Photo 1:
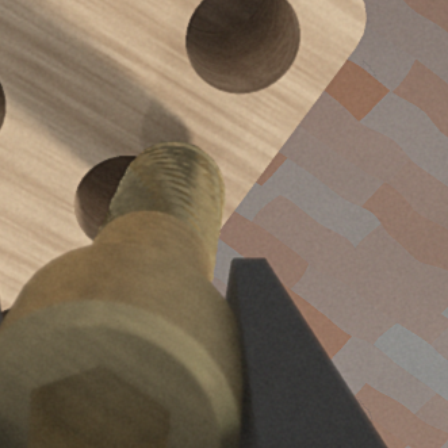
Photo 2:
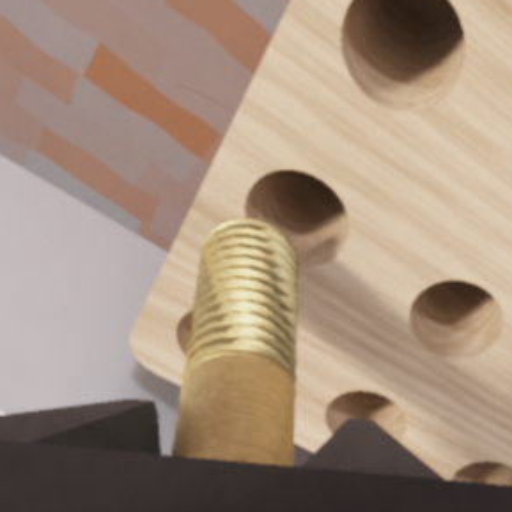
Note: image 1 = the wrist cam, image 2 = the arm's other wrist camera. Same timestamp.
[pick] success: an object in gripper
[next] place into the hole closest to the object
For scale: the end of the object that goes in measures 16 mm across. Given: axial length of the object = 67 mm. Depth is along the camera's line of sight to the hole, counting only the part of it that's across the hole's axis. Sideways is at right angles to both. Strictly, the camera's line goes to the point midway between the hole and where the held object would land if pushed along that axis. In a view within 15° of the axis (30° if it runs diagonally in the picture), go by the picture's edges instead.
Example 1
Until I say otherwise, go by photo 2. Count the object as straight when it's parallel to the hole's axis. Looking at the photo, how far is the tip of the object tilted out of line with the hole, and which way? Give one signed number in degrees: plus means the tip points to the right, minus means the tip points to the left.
-11°
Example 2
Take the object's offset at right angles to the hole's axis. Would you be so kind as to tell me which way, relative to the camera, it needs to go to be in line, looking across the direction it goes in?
Toward the camera
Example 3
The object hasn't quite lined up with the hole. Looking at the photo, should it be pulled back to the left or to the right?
It should be pulled back to the right.
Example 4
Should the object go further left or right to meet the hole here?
right
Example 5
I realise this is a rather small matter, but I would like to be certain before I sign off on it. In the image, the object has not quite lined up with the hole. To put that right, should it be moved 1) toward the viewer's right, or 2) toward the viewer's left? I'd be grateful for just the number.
1
